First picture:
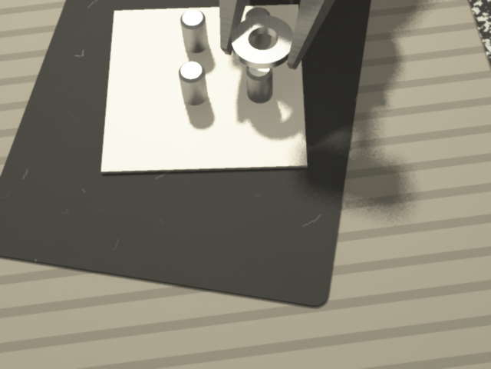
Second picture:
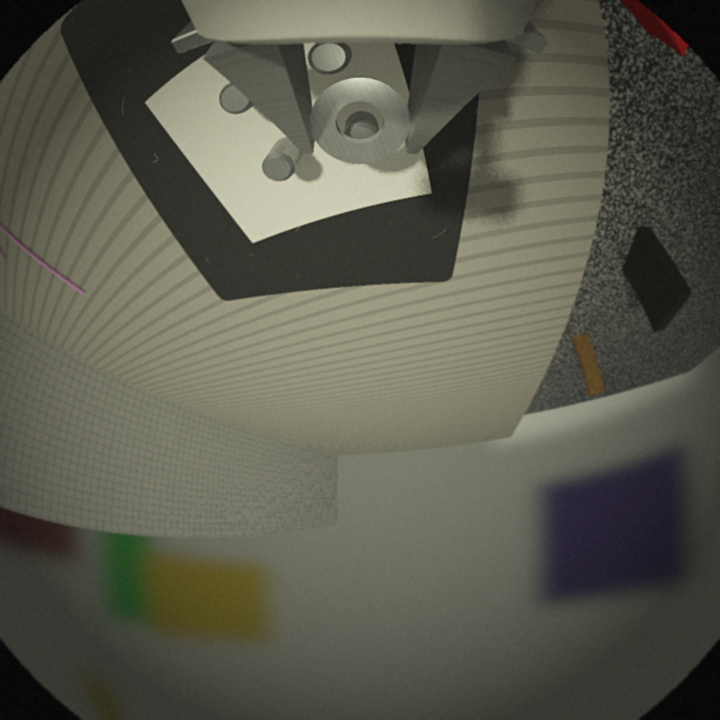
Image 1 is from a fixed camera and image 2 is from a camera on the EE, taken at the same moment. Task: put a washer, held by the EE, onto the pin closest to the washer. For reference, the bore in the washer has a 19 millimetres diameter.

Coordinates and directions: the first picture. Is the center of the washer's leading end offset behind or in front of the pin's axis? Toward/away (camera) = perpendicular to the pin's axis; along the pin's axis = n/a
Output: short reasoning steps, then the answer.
The first picture: leading end at (263, 45), pin at (259, 68)
The second picture: leading end at (360, 119), pin at (361, 139)
Let g be the gap along the axis, d the offset away from the first picture's camera, and s the offset to the right in the first picture
s ≈ 3.1 mm
In the first picture it looks 14.2 mm out along the axis: 0.6 g + 0.8 d = 14.2
In the second picture it looks -9.4 mm out along the axis: 0.32 g - 0.9 d - 0.28 s = -9.4
Solving: g = 7.5 mm, d = 12.1 mm
So: behind
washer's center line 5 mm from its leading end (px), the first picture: (262, 39)
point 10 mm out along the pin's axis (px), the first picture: (258, 58)
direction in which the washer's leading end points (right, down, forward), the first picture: [0.03, 0.51, 0.86]
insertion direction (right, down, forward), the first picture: [0.04, 0.48, 0.88]
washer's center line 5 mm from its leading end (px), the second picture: (359, 122)
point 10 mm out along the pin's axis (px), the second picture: (361, 146)
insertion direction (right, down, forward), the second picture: [0.00, -0.89, 0.45]
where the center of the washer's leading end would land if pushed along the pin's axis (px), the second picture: (360, 115)
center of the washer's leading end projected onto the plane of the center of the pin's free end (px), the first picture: (263, 52)

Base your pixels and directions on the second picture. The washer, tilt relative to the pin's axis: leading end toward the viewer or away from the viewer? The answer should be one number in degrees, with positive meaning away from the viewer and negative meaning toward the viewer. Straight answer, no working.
2
